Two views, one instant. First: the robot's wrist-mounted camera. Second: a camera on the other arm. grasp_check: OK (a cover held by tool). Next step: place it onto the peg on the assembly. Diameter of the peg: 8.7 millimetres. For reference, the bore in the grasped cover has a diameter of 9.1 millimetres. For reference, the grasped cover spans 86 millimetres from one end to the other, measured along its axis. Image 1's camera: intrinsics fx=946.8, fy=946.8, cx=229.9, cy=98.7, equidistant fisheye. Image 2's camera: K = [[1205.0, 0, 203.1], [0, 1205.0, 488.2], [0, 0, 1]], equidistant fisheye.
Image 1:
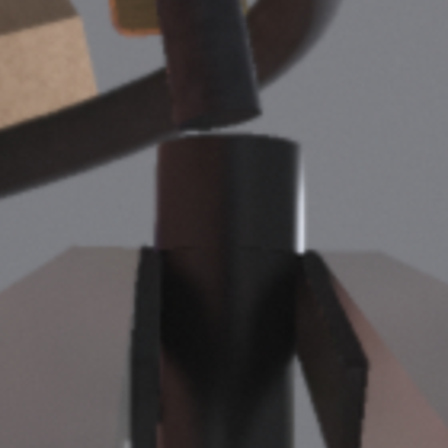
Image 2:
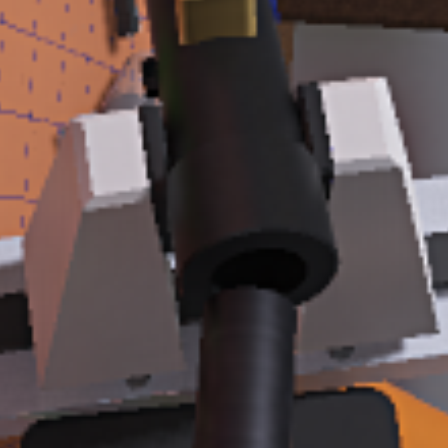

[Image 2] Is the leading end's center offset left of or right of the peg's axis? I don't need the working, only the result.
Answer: right

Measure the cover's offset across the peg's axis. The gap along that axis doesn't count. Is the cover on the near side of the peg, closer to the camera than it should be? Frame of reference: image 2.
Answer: Yes

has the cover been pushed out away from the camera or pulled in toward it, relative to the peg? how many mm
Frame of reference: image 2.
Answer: pulled in toward the camera, 2.6 mm
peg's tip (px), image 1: (219, 120)
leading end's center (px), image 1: (230, 147)
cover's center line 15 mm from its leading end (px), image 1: (228, 295)
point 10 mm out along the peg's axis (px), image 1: (237, 219)
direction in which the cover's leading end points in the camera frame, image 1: [0.01, -0.97, 0.24]
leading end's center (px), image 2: (259, 276)
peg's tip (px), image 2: (249, 312)
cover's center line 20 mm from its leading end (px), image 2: (228, 112)
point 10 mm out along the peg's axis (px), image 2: (254, 224)
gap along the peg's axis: 2.4 mm
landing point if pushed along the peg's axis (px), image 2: (258, 298)
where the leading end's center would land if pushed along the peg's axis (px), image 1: (226, 124)

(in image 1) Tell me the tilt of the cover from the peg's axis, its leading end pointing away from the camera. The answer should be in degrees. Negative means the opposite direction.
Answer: 1
